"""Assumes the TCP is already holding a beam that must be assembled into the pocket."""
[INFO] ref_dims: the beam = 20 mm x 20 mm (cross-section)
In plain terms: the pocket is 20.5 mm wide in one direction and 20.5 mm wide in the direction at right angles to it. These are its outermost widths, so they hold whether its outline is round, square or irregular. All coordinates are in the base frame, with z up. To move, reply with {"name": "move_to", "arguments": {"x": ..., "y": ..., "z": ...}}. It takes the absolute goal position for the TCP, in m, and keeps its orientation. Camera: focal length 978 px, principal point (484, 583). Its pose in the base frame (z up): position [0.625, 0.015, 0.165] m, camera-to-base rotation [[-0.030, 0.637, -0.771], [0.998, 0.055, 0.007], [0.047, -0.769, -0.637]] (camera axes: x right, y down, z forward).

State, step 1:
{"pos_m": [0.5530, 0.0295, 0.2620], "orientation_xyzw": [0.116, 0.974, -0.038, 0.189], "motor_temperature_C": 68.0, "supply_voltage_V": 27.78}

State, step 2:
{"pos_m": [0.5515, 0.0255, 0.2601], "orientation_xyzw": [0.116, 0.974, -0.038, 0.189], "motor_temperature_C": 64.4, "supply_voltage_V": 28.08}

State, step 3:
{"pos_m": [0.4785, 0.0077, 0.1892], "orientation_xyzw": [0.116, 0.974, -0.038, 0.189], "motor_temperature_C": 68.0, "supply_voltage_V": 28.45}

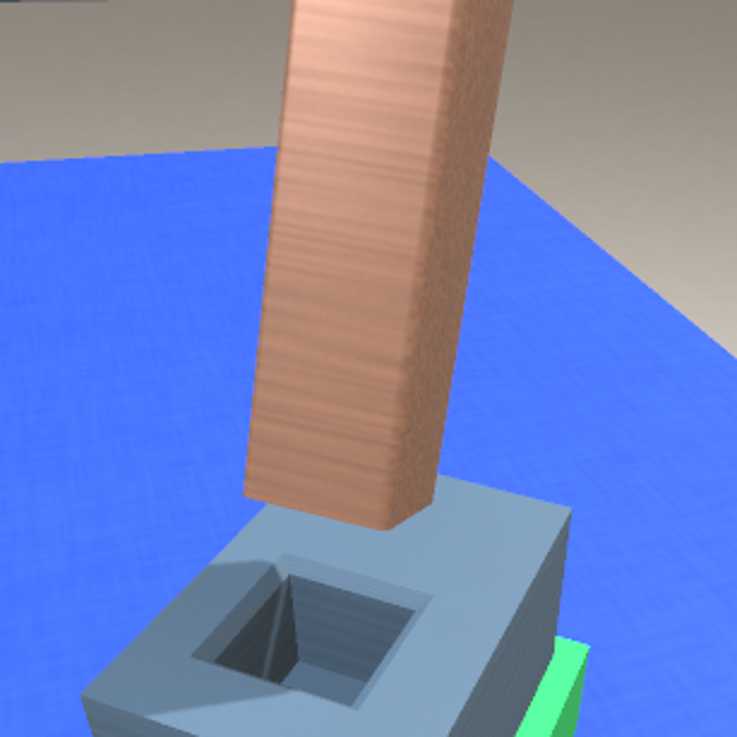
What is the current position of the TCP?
[0.4785, 0.0077, 0.1892]
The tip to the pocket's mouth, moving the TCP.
{"name": "move_to", "arguments": {"x": 0.4867, "y": 0.0047, "z": 0.1737}}
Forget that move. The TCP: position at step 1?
[0.5530, 0.0295, 0.2620]
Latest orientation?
[0.116, 0.974, -0.038, 0.189]
